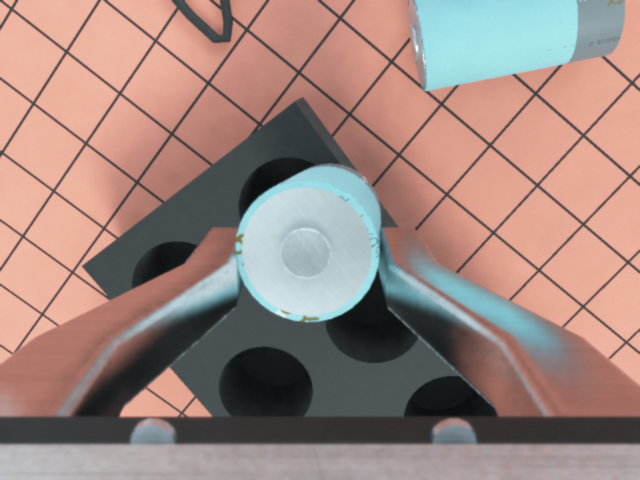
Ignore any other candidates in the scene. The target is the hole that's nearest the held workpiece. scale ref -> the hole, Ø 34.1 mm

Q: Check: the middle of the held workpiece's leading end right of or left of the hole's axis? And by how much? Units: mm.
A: Right, 13.4 mm

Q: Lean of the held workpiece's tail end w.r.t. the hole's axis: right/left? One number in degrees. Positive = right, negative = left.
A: -3

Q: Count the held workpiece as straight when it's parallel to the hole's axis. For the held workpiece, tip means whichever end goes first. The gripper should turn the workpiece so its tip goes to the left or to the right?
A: So the tip goes to the left.

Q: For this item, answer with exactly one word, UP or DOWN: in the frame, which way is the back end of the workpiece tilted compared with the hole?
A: UP

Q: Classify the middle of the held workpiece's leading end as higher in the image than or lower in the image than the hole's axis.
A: Lower

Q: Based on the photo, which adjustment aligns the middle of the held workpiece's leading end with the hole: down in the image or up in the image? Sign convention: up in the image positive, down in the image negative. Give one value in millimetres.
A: 1.1

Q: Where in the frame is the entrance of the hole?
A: (289, 209)

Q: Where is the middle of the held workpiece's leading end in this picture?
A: (330, 214)

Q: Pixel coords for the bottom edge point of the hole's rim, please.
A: (290, 258)

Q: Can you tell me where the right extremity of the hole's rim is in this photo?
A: (341, 209)

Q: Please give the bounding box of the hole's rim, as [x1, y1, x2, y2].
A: [238, 157, 341, 258]

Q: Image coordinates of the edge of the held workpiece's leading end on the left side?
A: (280, 213)

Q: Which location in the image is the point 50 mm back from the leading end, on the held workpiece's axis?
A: (311, 243)

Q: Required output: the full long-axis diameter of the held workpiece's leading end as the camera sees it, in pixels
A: 101 px

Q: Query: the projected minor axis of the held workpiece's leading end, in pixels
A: 99 px

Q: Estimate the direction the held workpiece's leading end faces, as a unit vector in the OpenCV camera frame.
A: [0.11, -0.18, 0.98]

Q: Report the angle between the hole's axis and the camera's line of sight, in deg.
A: 14°

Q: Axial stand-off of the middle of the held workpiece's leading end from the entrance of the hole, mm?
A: Unclear from nearly end-on: probably 0 to 16 mm. A side view would help.

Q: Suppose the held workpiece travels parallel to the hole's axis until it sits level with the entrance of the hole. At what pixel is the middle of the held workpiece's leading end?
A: (330, 212)

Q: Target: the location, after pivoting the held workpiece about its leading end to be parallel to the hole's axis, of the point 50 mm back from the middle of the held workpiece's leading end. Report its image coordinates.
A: (323, 261)
